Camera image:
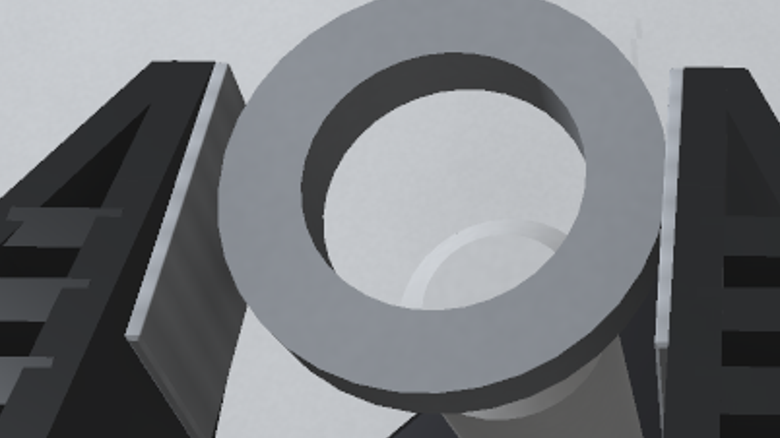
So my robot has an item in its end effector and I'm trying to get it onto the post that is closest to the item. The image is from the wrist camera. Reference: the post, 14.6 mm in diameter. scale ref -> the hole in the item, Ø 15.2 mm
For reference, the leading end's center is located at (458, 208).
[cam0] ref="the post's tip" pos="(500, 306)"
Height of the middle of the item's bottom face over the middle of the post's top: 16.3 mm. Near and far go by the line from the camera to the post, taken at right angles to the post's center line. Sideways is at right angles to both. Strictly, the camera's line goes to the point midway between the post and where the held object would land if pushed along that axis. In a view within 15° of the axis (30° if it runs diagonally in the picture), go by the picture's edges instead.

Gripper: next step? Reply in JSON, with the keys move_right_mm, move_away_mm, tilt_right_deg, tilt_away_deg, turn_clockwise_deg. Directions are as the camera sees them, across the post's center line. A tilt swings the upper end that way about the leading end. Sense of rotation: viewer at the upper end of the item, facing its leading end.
{"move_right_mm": -0.2, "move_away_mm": 0.0, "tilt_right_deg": 0, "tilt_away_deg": 0, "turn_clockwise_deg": 0}
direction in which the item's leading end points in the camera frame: [0.00, 0.39, 0.92]
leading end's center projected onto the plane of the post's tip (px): (503, 305)
